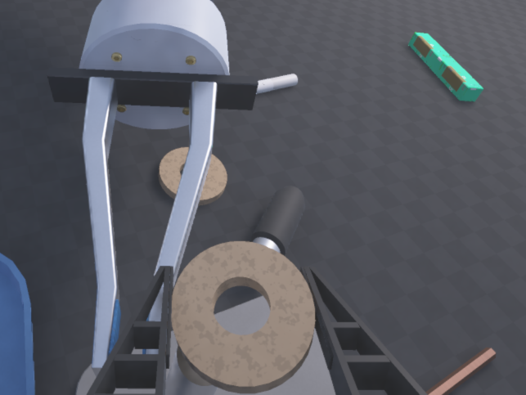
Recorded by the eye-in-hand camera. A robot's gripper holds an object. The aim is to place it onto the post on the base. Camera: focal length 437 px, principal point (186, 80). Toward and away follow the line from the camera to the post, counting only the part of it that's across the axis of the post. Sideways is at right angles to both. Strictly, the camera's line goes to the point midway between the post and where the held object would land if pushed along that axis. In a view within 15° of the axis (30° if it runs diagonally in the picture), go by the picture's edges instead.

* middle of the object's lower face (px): (241, 313)
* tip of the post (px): (202, 355)
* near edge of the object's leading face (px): (212, 385)
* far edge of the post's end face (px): (213, 332)
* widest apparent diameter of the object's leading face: 146 px
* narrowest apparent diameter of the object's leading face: 138 px
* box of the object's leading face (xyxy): [173, 250, 314, 394]
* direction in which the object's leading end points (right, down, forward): [0.12, 0.80, 0.59]
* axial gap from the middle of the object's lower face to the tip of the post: 8.9 mm
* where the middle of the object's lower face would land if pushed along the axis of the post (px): (234, 327)

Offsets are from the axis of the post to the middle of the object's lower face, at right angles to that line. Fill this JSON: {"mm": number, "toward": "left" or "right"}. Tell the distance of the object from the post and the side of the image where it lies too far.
{"mm": 4.8, "toward": "right"}

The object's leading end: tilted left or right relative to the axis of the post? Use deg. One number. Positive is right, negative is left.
14

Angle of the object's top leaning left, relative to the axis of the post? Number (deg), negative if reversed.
14

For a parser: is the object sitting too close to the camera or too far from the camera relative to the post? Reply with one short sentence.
It is too far from the camera.

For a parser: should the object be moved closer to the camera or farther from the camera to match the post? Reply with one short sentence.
It should be moved closer to the camera.
